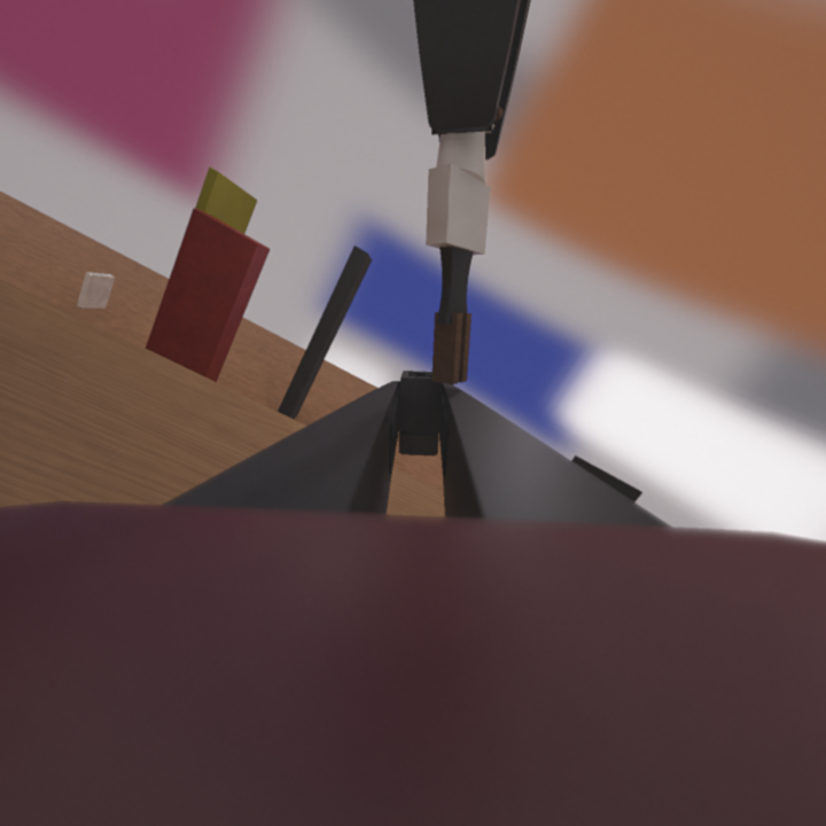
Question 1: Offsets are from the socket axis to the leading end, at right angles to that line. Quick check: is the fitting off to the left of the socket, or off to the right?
It's off to the right.
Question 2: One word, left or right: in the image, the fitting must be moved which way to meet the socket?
left
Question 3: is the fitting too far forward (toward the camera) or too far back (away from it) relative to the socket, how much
too far forward, 10.5 mm
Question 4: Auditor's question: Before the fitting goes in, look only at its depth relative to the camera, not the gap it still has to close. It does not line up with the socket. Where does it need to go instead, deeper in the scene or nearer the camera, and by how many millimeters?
Deeper in the scene, 10.5 mm
